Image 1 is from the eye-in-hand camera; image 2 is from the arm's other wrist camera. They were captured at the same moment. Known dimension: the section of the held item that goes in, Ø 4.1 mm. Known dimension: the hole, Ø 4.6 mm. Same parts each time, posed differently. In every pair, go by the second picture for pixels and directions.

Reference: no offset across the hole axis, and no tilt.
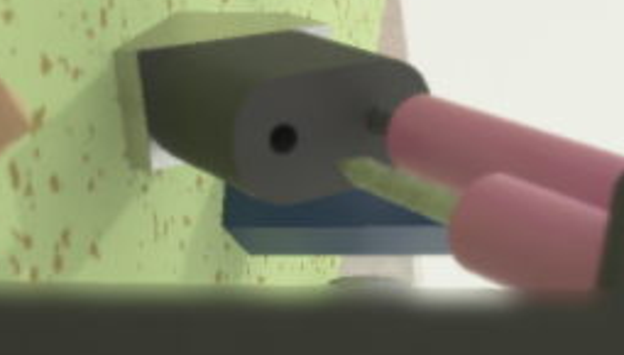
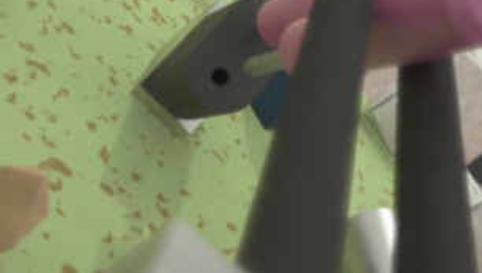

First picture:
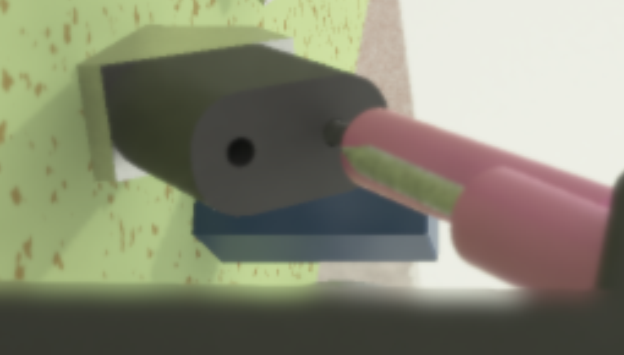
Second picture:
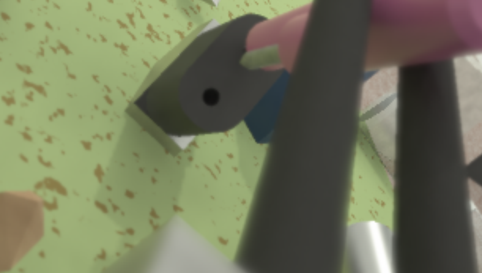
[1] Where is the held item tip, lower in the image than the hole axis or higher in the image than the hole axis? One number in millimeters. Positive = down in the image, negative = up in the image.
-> -6.0

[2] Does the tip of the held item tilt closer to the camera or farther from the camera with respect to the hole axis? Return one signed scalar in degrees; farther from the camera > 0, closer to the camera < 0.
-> 0

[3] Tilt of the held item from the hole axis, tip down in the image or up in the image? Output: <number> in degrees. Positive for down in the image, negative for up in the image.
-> -2
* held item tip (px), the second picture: x=240, y=62
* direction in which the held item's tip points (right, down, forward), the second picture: [-0.53, 0.15, 0.84]

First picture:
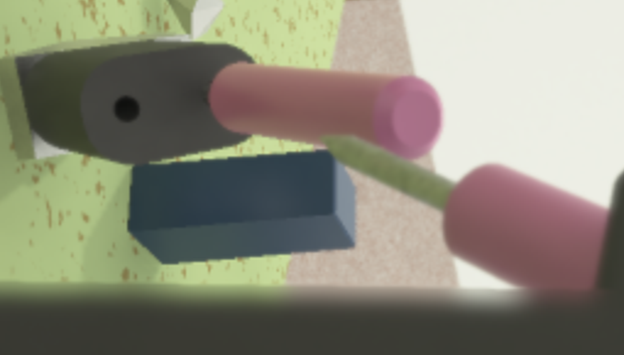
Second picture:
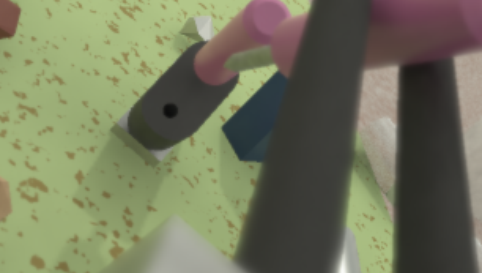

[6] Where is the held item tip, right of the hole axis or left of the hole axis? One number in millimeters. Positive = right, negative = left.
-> -1.0

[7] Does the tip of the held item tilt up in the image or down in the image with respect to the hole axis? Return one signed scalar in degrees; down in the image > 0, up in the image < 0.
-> -5

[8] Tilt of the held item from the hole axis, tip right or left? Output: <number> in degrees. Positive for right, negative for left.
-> -10
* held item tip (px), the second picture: x=224, y=65
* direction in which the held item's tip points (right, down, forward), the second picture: [-0.58, 0.16, 0.80]

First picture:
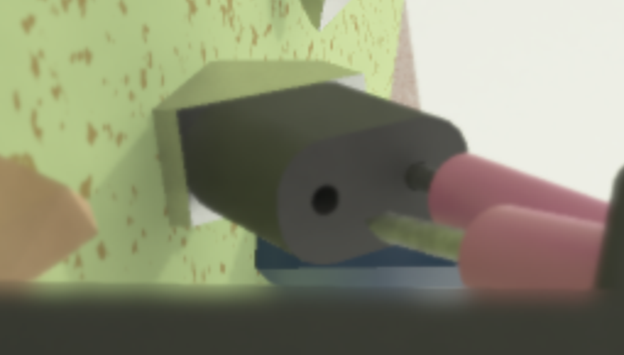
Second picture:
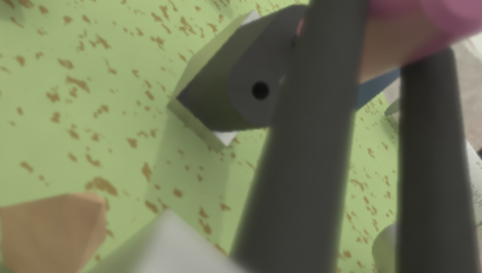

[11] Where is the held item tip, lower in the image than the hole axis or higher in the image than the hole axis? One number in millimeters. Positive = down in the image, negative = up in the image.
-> 0.3

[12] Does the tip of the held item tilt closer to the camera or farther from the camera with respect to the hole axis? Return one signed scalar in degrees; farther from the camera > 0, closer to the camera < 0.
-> 8

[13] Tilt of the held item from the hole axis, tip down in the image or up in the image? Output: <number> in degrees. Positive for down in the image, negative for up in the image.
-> 5
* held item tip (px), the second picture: x=281, y=87
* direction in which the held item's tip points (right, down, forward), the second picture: [-0.38, 0.24, 0.89]
